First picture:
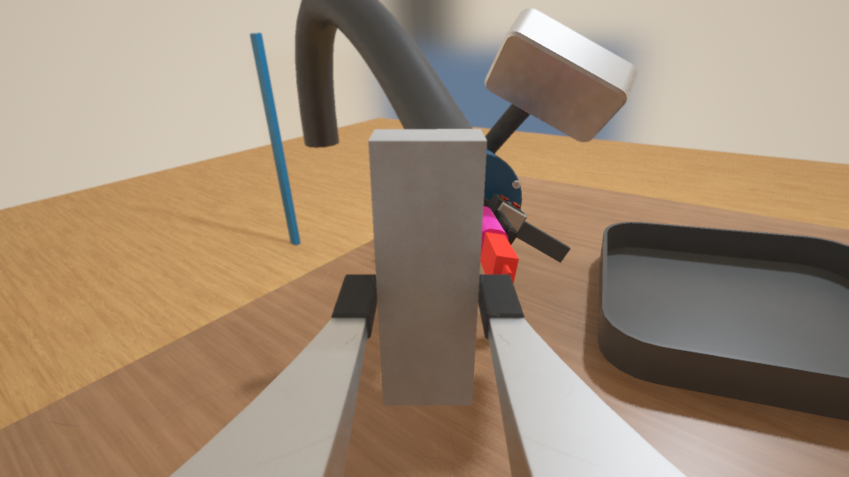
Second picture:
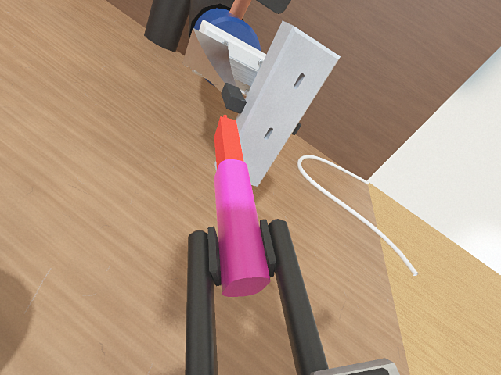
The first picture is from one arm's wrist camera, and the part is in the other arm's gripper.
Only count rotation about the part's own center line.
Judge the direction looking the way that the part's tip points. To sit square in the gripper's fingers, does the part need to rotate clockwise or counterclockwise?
counterclockwise
